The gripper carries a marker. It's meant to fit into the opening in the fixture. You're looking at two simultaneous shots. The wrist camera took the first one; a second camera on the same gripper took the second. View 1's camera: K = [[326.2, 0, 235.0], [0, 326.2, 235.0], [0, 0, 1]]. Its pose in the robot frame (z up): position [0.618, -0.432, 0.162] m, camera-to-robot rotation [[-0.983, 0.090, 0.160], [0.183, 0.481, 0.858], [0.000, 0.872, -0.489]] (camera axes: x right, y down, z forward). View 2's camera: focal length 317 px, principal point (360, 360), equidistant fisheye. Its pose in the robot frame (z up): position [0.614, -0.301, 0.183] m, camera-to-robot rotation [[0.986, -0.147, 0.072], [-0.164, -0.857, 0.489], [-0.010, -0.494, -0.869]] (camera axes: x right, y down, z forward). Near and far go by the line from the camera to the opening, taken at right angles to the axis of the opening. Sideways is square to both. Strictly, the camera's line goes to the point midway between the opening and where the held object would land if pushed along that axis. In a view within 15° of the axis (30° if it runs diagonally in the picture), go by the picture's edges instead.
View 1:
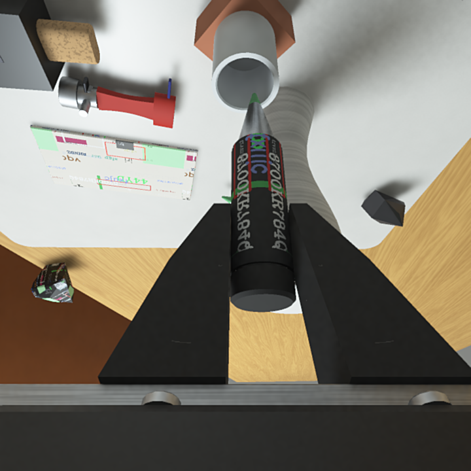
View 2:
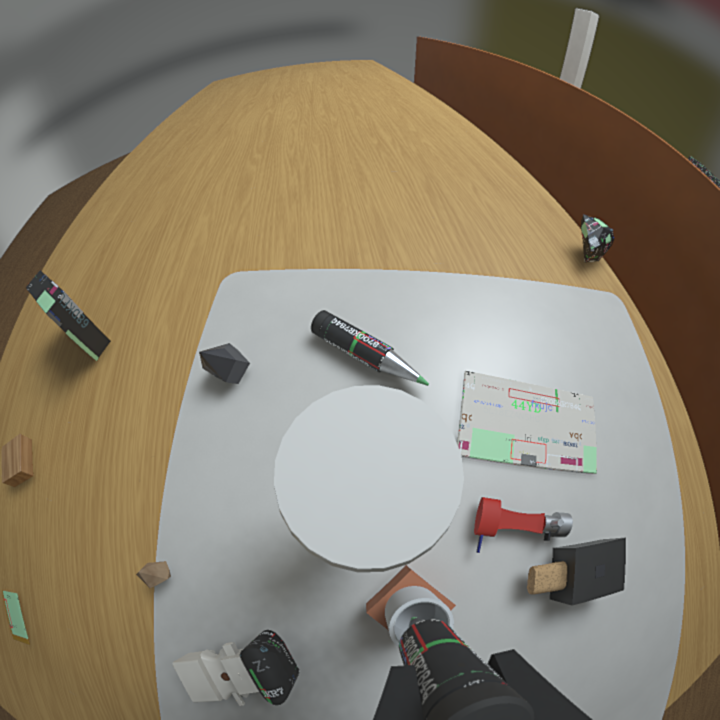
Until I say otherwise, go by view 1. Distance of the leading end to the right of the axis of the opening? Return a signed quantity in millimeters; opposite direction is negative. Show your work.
Leading end at (254, 94), opening at (245, 85)
Gap along the axis ≈ 0.1 mm
Pushed straight in, it lands at (254, 94)
Its miss has a component of 8.6 px to the right
Scale that way ≈ 2.53 px/mm
Offset = 8.6 / 2.53 = 3.4 mm
So: 3.4
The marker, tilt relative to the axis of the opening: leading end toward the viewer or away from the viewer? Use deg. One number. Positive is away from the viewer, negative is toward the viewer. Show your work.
Leading end at (254, 94)
50 mm back along its center line: (258, 196)
If it were straight, that would be at (258, 196)
The difference has a component of 0.0 px toward the viewer
At about 1.82 px/mm, that's 0.0 / 1.82 = 0.0 mm
Its tail end leans asin(0.0 / 50) = 0° that way
So: 0
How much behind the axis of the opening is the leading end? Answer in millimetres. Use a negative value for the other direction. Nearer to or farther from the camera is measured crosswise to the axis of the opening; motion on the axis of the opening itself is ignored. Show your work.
View 1: leading end at (254, 94), opening at (245, 85)
View 2: leading end at (413, 618), opening at (422, 626)
Let g be the gap along the axis, d the offset away from view 1's camera, and s the offset to the right in view 1
s ≈ 3.4 mm
In view 1 it looks 3.4 mm out along the axis: 0.59 g + 0.81 d - 0.02 s = 3.4
In view 2 it looks -4.8 mm out along the axis: 0.36 g - 0.85 d - 0.38 s = -4.8
Solving: g = 0.1 mm, d = 4.2 mm
So: 4.2
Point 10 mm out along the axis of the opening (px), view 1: (245, 103)
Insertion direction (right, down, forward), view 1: [0.00, -0.87, 0.49]
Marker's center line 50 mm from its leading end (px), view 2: (440, 666)
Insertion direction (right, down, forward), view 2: [0.01, 0.49, 0.87]
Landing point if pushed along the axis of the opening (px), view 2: (413, 618)
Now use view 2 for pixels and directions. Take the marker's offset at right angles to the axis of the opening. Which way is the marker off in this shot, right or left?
It's off to the left.
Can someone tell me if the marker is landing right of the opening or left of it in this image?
It's landing left of it.
